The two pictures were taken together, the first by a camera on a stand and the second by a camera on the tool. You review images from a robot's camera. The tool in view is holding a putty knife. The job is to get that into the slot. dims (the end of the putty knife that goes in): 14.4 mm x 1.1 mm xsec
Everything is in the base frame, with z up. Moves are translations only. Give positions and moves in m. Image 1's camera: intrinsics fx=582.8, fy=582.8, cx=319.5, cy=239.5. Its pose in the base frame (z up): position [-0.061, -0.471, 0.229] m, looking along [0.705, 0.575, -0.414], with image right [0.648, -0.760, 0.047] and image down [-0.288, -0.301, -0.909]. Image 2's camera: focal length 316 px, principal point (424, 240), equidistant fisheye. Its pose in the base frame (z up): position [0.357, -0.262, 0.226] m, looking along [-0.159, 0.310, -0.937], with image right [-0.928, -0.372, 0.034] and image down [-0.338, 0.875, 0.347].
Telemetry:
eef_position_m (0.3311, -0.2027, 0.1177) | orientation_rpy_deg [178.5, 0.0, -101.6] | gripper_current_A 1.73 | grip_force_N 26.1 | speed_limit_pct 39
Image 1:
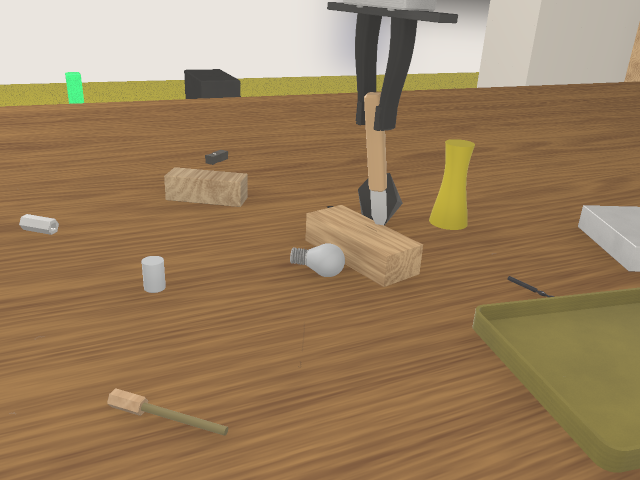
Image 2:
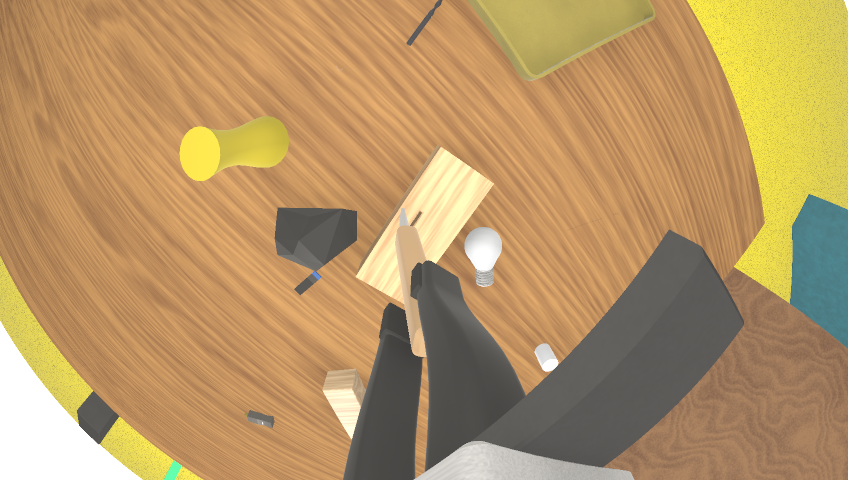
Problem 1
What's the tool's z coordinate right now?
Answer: 0.1177 m

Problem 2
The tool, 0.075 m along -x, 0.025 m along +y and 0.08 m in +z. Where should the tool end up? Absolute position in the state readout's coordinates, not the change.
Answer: (0.2561, -0.1777, 0.1977)
